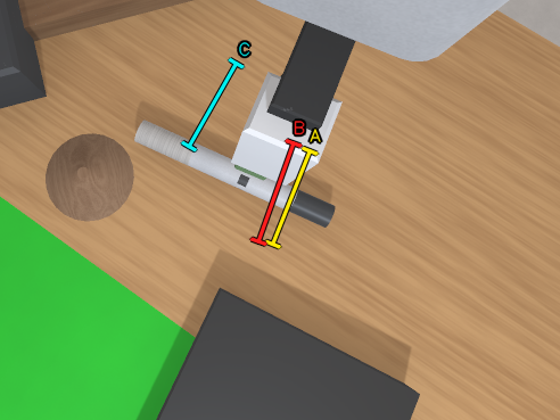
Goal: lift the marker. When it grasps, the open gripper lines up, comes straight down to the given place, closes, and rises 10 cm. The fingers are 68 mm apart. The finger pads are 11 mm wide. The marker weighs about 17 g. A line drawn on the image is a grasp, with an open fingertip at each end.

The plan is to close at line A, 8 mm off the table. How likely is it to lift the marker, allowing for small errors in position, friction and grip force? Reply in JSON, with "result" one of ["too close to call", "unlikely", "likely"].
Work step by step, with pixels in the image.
Open fingertips: (272, 244) and (309, 151)
Way in: clear.
The fingers overlap it by 8 mm from their tips.
Width at the pads: 15 mm
Once gripped, the pads press on it about 5° from head-on.
Weight: about 17 g
Center of mass: (232, 172), 42 mm horizontally from the middle of where it's gripped
The pads can hold that.
Answer: {"result": "likely"}
